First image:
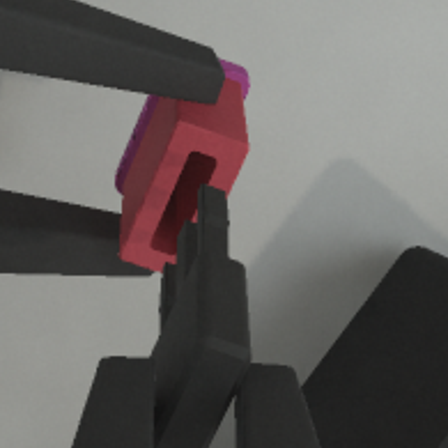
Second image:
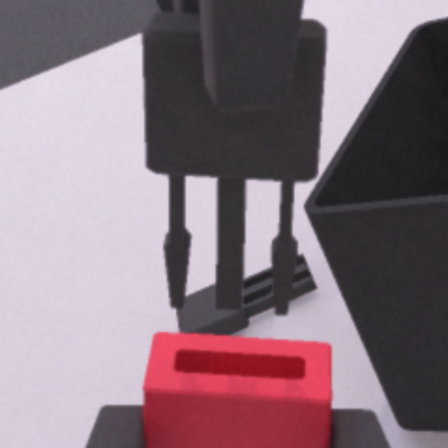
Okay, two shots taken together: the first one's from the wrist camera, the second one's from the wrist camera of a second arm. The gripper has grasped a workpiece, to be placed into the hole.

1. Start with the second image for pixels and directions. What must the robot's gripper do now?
Shift the workpiece 1.6 mm right and 1.0 mm to the near side. Then guide it straight in.
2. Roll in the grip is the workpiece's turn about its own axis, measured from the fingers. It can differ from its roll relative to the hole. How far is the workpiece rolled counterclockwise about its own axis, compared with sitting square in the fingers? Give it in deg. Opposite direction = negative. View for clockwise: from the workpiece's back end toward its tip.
-19.1
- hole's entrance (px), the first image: (183,204)
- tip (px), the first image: (193,231)
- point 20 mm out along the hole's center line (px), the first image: (184,273)
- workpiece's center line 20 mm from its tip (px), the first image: (193,307)
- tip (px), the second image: (229,302)
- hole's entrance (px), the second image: (239,364)
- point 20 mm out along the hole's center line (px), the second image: (242,252)
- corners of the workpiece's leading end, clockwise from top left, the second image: (173,289), (288,296), (287,316), (169,308)
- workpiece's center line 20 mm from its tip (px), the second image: (232,185)
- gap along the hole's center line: 10.5 mm
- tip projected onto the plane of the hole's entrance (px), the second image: (228,359)
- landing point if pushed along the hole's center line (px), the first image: (192,197)
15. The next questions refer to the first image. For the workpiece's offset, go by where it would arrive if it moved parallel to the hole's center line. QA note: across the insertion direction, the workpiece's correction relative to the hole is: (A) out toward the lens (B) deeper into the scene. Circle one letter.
B
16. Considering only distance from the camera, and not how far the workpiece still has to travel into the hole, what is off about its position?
It is too close to the camera
